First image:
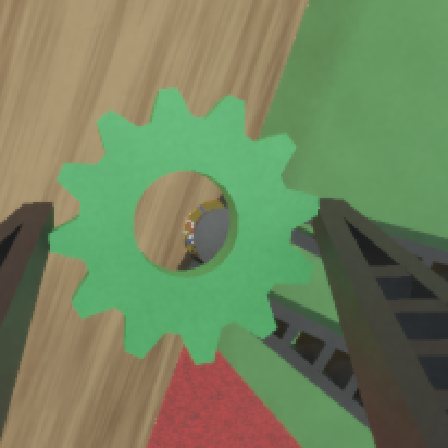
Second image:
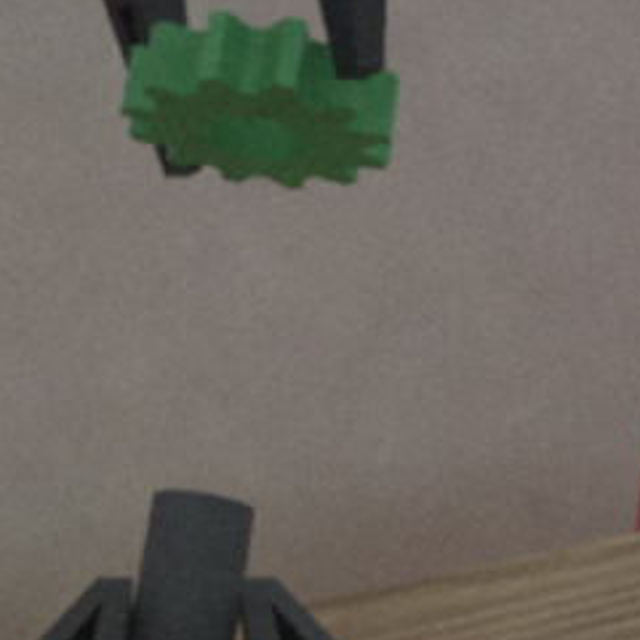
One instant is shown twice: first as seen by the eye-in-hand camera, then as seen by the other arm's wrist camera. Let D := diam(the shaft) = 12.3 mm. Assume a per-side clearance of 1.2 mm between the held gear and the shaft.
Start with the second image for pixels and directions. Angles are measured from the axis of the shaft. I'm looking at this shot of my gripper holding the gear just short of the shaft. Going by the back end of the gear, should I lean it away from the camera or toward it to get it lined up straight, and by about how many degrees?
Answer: Away from the camera, 6°

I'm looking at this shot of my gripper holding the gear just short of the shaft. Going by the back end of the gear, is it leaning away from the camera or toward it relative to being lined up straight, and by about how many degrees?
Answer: Toward the camera, 6°

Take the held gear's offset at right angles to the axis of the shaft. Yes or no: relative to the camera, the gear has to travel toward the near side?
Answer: Yes

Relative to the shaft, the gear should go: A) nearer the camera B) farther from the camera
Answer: A

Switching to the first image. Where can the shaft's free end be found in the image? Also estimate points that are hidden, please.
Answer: (224, 239)

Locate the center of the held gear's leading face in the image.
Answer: (180, 220)

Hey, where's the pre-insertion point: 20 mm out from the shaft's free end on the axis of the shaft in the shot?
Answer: (229, 241)

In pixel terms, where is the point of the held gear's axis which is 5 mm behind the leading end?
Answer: (183, 222)

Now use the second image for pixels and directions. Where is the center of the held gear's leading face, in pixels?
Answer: (255, 139)

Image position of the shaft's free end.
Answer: (203, 502)

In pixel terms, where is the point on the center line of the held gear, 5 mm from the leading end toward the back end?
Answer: (260, 105)

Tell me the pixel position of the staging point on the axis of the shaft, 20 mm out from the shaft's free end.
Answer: (229, 345)

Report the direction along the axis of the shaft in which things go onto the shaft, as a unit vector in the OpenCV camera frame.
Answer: [-0.16, 0.95, -0.28]

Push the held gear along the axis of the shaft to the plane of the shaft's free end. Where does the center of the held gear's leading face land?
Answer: (193, 514)

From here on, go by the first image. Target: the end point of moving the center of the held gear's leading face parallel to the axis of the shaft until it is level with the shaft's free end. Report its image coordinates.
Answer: (181, 219)
